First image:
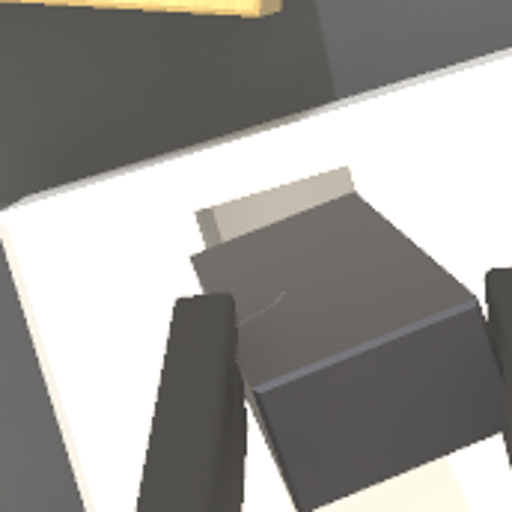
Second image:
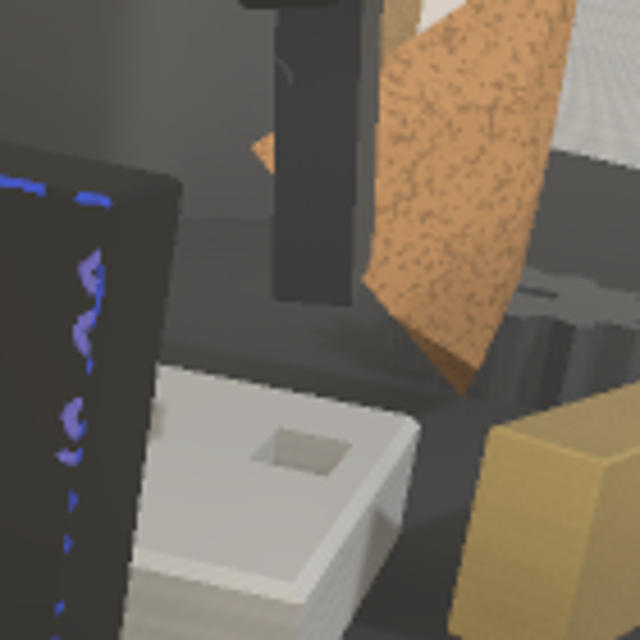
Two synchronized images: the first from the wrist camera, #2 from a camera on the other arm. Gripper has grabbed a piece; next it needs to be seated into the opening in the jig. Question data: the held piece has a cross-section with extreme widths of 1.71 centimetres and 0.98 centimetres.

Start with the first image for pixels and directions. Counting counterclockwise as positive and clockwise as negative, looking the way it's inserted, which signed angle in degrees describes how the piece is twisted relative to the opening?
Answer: 3°
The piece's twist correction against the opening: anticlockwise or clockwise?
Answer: The twist correction is clockwise.
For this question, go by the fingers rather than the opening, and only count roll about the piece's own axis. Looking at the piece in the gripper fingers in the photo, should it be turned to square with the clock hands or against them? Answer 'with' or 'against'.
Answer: with
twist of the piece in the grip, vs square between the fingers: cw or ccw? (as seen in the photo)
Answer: ccw
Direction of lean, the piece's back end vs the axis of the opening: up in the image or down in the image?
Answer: Down
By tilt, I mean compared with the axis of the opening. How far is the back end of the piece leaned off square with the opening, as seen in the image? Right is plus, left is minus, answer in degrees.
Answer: 13°
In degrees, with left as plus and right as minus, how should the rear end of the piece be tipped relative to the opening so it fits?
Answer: +13°
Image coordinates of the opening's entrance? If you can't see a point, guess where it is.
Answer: (284, 233)
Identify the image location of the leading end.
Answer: (288, 269)
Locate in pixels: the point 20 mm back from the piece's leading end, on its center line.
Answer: (323, 316)
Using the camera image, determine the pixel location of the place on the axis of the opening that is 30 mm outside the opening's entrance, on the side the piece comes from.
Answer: (258, 281)
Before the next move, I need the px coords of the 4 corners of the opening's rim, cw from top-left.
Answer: (193, 211), (348, 164), (376, 256), (222, 302)
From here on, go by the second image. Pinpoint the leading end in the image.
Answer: (323, 279)
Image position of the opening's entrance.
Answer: (302, 451)
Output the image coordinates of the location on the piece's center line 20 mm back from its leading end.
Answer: (328, 118)
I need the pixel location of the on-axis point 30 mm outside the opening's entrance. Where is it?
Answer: (342, 219)
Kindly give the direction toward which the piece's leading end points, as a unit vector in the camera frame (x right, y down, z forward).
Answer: [0.01, 0.84, 0.55]
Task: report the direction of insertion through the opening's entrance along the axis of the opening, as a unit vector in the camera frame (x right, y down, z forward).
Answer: [-0.14, 0.91, 0.39]
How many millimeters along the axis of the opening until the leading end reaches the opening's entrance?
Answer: 23 mm
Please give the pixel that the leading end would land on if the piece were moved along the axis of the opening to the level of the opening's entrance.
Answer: (294, 454)
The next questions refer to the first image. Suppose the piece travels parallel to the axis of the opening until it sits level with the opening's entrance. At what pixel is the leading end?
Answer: (305, 234)
